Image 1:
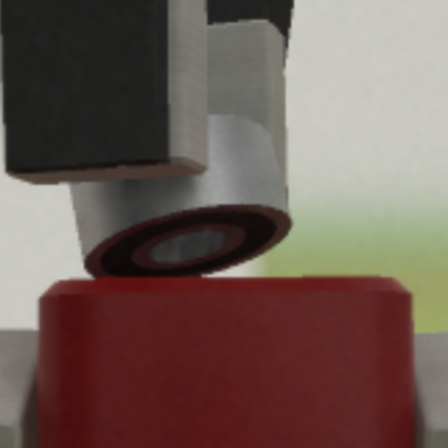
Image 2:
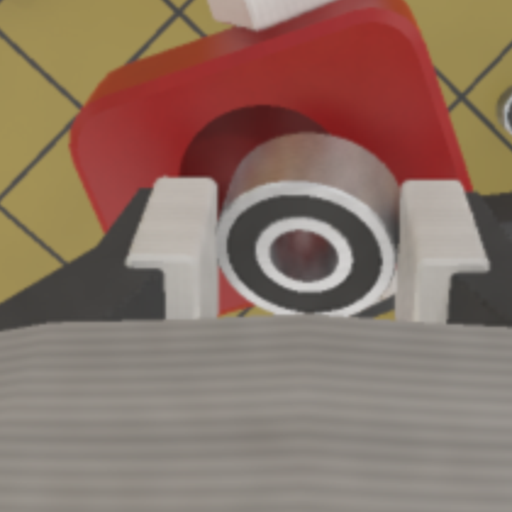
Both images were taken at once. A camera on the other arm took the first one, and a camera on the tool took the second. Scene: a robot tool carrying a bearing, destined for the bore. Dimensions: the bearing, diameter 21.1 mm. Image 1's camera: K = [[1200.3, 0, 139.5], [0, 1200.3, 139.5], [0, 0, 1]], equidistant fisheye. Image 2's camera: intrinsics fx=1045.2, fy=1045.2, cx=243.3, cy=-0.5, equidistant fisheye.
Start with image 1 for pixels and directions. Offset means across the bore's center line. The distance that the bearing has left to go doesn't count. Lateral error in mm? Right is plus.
-2.6 mm
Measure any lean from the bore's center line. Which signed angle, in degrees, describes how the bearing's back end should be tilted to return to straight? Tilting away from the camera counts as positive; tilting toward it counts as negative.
-13°
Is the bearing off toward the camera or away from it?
toward
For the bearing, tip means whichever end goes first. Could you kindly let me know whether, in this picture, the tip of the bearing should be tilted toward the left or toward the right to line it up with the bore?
The tip should be tilted toward the left.
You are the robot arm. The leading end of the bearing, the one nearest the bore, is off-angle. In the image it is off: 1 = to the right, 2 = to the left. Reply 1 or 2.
1
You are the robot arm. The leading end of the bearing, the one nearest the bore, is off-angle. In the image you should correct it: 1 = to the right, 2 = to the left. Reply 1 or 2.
2
